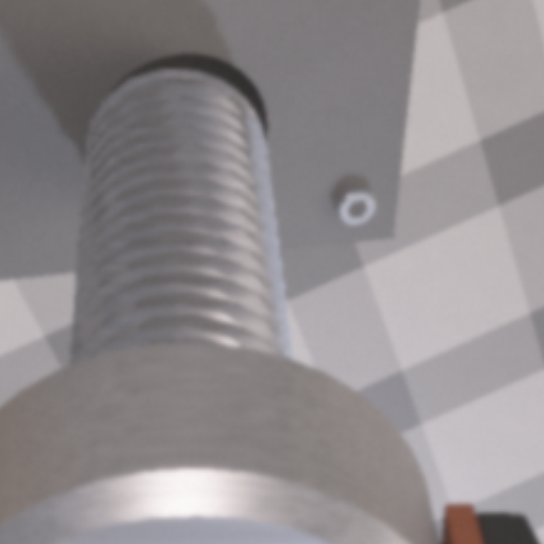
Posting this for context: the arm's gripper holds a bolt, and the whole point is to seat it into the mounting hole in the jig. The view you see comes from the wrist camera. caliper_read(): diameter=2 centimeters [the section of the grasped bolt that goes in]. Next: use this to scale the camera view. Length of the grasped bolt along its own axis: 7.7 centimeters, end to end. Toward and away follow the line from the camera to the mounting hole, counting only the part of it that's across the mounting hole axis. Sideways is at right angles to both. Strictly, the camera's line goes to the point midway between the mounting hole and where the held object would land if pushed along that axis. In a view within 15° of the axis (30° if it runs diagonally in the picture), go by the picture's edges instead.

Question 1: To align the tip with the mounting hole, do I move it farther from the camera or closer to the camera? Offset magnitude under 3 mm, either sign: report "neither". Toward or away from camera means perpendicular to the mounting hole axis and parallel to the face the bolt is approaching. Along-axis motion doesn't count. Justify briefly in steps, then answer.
Tip at (175, 146), mounting hole at (179, 137)
Gap along the axis ≈ 2.1 mm
Pushed straight in, it lands at (171, 137)
Its miss has a component of 4.0 px closer to the camera
Scale that way ≈ 7.81 px/mm
Offset = 4.0 / 7.81 = 0.5 mm
=> neither

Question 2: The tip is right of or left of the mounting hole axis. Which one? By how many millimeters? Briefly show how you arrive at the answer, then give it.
Tip at (175, 146), mounting hole at (179, 137)
Gap along the axis ≈ 2.1 mm
Pushed straight in, it lands at (171, 137)
Its miss has a component of 7.2 px left
Scale that way ≈ 9.08 px/mm
Offset = 7.2 / 9.08 = 0.8 mm
=> left, 0.8 mm

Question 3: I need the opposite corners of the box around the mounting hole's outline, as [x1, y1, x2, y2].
[89, 53, 267, 216]

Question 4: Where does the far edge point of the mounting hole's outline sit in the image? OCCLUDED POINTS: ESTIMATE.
(212, 206)

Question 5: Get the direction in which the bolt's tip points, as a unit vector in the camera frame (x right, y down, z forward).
[-0.03, -0.57, 0.82]
